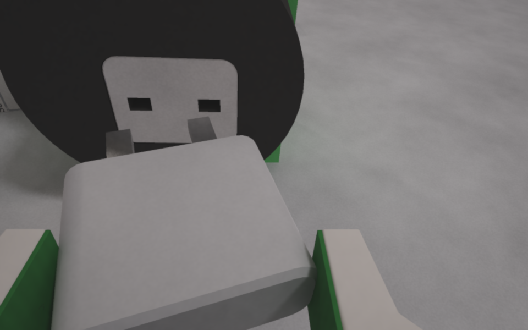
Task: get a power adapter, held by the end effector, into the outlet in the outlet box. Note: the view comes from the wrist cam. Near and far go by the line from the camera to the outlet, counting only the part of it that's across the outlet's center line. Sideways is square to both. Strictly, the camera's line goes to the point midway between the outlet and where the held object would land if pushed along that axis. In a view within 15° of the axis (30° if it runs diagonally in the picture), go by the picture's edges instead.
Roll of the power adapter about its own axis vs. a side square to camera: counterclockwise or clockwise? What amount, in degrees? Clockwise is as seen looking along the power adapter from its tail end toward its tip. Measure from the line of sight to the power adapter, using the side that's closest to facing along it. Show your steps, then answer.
Across its tip, its midline runs from [107, 137] to [208, 120]
Square to the camera, that would run from [107, 137] to [208, 120]
So it's rolled about 0°
So: 0 degrees

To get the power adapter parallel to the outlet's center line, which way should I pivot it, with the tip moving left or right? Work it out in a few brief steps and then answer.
Tip at [160, 128]
50 mm back along its center line: [191, 283]
If it were straight, that would be at [115, 293]
The difference has a component of 71.3 px right
At about 5.47 px/mm, that's 71.3 / 5.47 = 13.0 mm
Its tail end leans asin(13.0 / 50) = 15° that way, so its tip points left
So: right

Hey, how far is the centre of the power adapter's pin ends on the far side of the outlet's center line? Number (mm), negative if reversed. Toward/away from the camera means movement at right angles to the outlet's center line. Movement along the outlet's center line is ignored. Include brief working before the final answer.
Tip at [160, 128], outlet at [174, 105]
Gap along the axis ≈ 15.4 mm
Pushed straight in, it lands at [167, 99]
Its miss has a component of 3.4 px closer to the camera
Scale that way ≈ 2.59 px/mm
Offset = 3.4 / 2.59 = 1.3 mm
So: -1.3
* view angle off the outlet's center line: 35 degrees
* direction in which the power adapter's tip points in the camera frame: [-0.32, -0.66, 0.68]
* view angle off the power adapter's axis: 37 degrees
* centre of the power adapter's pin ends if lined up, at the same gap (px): [167, 134]
